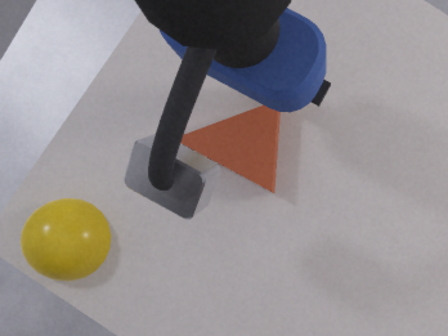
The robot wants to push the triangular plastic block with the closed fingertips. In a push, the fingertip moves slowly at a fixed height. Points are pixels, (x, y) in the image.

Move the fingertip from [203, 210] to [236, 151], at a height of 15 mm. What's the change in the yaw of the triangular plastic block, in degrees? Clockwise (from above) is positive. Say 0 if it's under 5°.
0
